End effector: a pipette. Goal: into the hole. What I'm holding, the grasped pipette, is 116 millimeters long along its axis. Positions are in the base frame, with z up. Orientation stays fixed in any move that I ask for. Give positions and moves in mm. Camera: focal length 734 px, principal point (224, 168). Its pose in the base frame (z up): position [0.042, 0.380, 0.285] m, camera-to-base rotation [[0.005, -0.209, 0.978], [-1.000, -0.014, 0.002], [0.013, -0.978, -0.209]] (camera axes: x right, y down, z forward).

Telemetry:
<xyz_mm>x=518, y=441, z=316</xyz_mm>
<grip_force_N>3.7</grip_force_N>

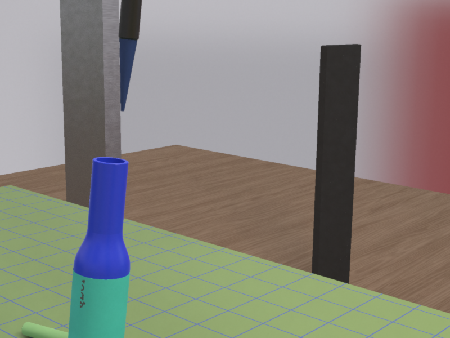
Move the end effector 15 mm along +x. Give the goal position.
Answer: x=533, y=441, z=316
